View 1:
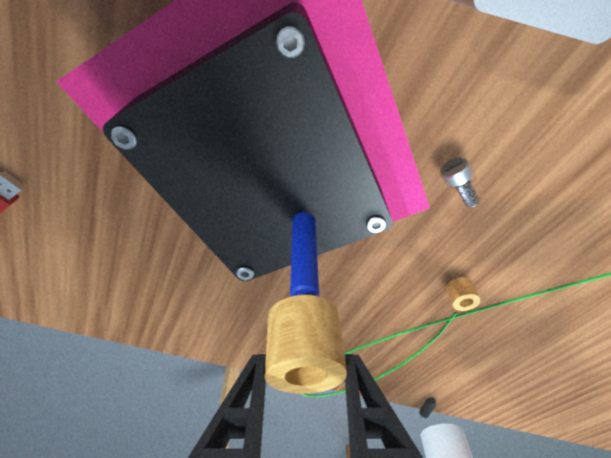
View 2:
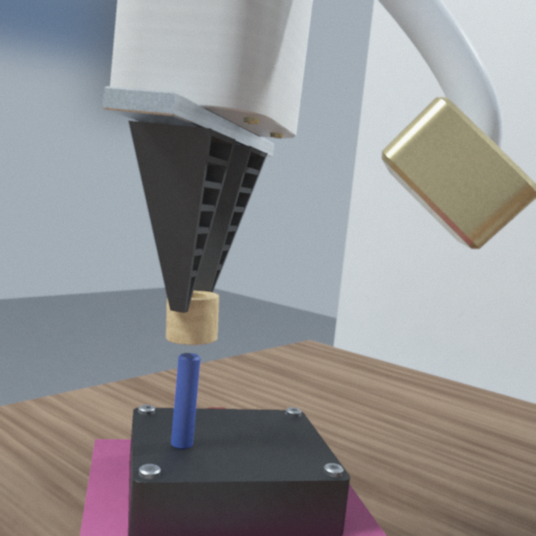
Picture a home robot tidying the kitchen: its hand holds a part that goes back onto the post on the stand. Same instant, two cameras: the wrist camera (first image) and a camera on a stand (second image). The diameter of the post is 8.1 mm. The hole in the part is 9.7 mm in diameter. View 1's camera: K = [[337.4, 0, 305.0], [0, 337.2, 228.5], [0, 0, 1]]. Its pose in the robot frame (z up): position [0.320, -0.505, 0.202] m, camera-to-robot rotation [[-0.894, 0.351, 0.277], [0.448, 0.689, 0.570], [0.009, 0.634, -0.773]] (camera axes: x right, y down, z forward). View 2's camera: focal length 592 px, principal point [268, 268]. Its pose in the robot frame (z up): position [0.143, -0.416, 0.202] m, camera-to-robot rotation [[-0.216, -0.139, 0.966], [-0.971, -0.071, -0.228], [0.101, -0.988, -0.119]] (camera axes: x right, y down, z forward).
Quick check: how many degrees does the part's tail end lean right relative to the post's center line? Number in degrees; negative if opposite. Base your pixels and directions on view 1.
1
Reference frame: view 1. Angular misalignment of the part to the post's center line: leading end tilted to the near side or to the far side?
Near side
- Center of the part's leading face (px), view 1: [303, 315]
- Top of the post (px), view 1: [304, 297]
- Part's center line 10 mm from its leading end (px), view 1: [305, 352]
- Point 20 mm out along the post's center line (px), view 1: [305, 366]
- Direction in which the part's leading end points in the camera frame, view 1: [-0.03, -0.67, 0.74]
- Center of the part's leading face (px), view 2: [191, 338]
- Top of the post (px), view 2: [189, 355]
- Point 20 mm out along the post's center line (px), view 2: [194, 301]
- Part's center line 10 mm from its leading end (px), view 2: [192, 311]
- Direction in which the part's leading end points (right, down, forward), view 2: [-0.05, 0.99, 0.13]
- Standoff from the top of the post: 0.63 cm
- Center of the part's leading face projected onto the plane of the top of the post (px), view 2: [190, 355]
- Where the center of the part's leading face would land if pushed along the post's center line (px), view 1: [303, 296]
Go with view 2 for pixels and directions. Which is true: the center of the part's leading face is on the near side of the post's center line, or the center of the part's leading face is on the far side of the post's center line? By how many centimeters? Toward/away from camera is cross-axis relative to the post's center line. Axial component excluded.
0.03 cm to the far side
